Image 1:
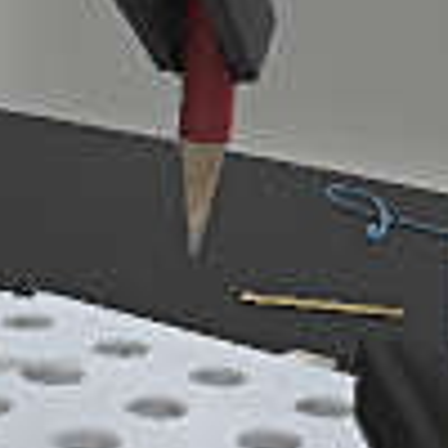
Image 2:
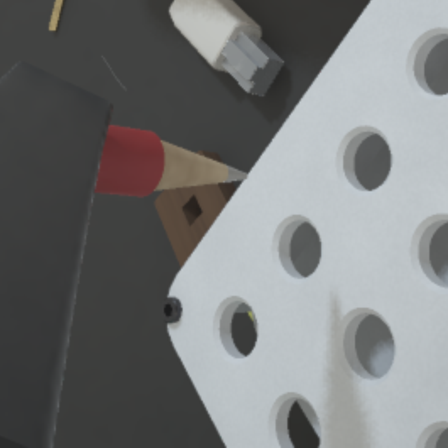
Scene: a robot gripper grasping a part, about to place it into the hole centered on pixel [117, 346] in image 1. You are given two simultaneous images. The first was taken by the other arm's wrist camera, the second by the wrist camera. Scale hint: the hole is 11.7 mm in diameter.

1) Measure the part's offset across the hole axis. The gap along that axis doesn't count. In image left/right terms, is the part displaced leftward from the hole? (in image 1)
No
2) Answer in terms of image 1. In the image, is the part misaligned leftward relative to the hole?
No
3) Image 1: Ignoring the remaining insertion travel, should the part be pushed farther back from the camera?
Yes.
